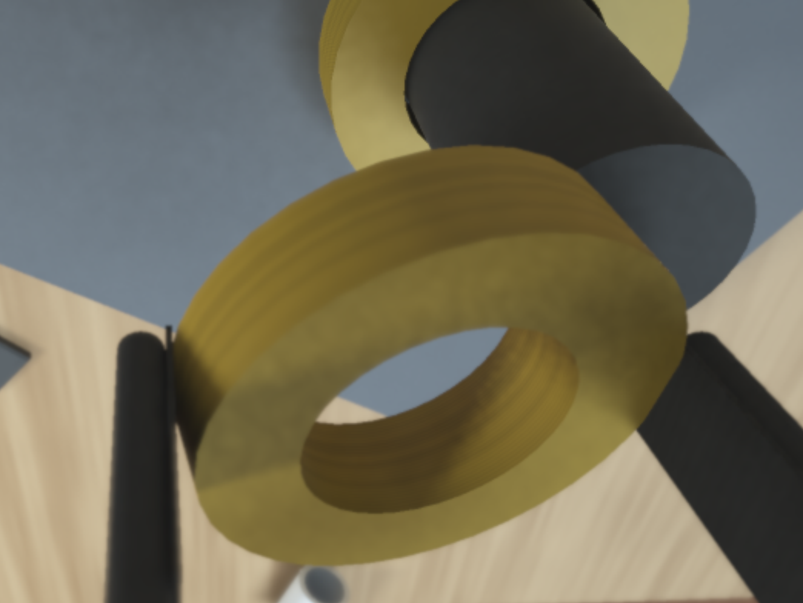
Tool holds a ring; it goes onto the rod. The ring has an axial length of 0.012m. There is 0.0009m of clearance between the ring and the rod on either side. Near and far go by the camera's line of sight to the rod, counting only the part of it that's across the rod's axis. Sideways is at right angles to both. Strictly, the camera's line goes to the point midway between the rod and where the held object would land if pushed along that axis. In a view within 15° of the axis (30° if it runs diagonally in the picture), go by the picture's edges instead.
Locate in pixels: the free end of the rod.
(622, 252)
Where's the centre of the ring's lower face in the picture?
(389, 338)
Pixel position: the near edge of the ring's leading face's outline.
(299, 195)
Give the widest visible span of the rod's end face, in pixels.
274 px
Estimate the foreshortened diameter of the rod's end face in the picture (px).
176 px
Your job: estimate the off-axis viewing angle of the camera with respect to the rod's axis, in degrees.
45°
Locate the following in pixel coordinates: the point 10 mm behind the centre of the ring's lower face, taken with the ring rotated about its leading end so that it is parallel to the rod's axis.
(411, 409)
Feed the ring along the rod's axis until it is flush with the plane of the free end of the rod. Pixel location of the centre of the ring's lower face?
(378, 302)
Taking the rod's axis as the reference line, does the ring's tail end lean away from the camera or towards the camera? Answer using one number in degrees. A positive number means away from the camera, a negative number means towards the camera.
9
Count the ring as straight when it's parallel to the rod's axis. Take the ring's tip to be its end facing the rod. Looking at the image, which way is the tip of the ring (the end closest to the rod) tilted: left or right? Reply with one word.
left
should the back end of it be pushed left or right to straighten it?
left
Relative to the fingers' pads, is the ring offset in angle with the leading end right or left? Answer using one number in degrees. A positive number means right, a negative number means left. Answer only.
-11
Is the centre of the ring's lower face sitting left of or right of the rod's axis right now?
left
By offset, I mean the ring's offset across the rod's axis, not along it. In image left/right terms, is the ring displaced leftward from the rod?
Yes
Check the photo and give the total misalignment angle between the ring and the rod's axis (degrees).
12°
